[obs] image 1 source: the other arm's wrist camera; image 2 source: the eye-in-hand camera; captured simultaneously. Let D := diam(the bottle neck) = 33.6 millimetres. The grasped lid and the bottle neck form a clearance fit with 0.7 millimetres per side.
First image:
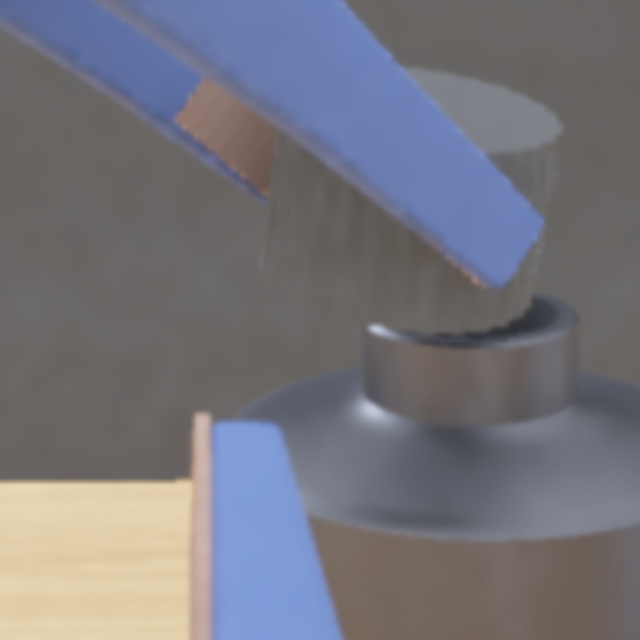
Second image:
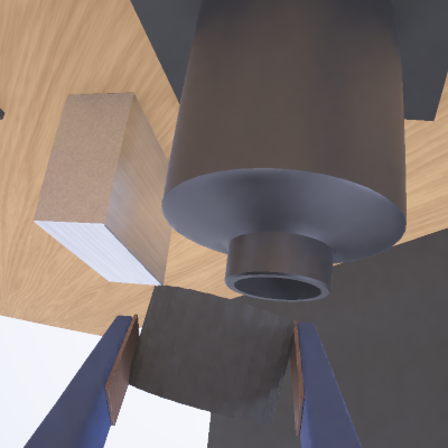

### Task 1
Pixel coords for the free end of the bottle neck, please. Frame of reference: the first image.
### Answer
(469, 312)
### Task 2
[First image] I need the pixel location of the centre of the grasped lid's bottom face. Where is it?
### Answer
(394, 277)
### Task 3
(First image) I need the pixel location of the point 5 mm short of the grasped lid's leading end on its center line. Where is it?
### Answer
(399, 245)
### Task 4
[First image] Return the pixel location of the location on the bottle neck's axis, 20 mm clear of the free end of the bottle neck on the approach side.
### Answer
(470, 187)
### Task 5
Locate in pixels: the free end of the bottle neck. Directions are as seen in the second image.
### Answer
(277, 289)
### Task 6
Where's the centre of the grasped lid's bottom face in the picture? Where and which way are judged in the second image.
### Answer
(225, 308)
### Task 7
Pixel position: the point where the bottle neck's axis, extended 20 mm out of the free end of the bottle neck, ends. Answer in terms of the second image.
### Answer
(271, 352)
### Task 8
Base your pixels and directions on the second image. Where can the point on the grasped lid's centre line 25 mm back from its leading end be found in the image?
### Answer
(199, 399)
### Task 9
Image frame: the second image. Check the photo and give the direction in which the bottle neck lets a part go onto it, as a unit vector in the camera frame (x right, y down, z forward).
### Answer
[0.10, -0.96, 0.28]
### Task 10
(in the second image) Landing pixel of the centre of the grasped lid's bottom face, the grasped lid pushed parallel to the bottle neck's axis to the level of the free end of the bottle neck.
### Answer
(230, 263)
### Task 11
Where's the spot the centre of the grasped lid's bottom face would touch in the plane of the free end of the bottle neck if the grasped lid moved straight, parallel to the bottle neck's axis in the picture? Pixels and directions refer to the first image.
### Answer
(394, 359)
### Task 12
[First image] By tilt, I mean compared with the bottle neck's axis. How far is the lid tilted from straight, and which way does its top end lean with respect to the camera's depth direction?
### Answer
5.8 degrees, top end toward the camera
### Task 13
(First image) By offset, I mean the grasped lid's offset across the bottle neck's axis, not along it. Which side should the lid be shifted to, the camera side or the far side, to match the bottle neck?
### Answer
The far side, 24 mm.
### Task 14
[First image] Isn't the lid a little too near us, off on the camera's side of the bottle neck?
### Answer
Yes
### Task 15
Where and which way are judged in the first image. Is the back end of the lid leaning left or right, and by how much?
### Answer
Right, 8.5°
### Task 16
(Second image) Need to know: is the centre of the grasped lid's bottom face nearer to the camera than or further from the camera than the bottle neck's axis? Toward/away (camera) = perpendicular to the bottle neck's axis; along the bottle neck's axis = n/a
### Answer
Nearer
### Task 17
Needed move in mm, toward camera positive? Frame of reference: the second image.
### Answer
-23 mm
